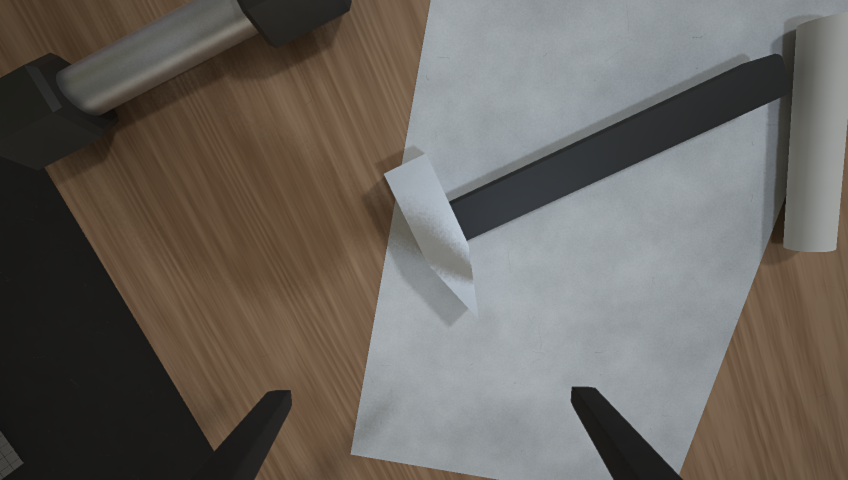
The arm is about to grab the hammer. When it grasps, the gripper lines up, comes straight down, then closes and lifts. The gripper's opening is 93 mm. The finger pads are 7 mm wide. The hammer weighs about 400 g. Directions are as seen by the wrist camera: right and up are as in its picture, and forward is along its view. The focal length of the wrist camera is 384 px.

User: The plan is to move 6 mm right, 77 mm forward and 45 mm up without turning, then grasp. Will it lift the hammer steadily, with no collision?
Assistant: No.

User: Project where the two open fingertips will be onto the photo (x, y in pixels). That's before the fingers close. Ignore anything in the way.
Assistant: [352, 253] and [526, 251]
